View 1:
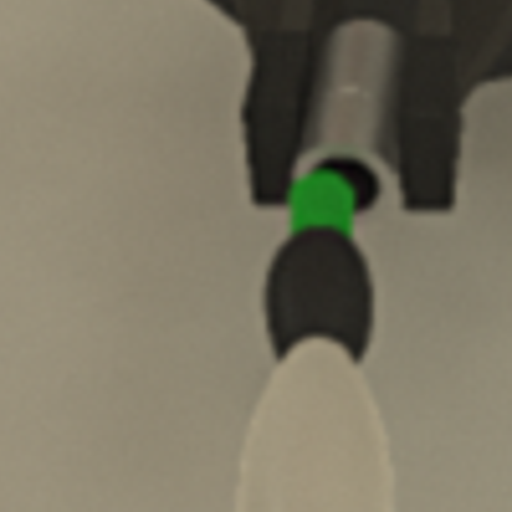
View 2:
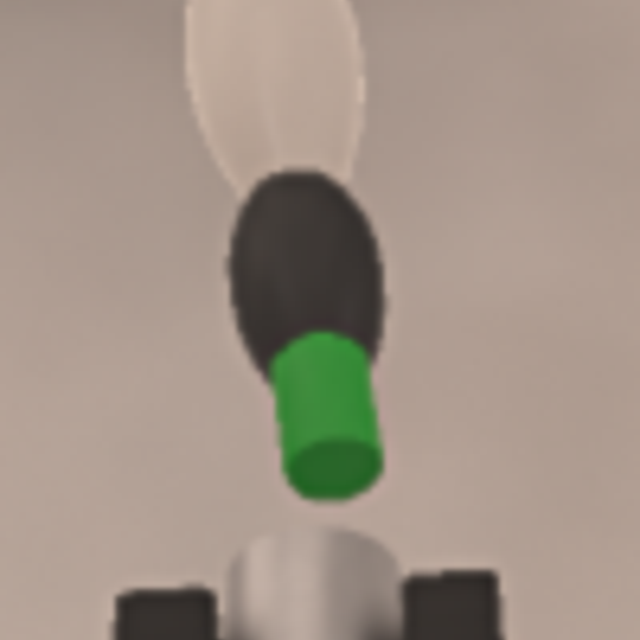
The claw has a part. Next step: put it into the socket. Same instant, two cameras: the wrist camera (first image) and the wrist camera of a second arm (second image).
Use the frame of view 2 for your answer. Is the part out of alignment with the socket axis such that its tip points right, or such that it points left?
right
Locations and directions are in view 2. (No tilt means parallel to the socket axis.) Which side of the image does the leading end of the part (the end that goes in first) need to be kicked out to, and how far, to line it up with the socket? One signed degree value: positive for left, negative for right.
6°
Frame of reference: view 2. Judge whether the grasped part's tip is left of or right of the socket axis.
right
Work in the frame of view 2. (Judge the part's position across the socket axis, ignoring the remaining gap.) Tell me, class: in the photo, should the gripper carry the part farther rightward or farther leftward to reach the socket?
It should carry it farther leftward.
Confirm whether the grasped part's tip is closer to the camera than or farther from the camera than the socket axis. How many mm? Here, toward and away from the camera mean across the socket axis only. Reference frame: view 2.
3.0 mm closer
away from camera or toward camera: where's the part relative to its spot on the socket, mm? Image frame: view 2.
toward camera, 3.0 mm
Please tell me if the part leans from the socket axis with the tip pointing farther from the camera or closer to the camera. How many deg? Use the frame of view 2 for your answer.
1° closer
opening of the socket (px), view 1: [344, 185]
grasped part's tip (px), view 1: [321, 195]
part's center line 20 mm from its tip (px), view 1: [319, 326]
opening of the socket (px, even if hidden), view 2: [314, 582]
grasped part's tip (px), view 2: [335, 470]
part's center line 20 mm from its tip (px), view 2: [302, 250]
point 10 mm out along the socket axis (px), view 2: [314, 456]
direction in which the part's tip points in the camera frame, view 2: [0.22, 0.65, -0.73]
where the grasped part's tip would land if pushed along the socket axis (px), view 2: [335, 549]
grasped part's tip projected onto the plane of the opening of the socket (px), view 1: [328, 160]
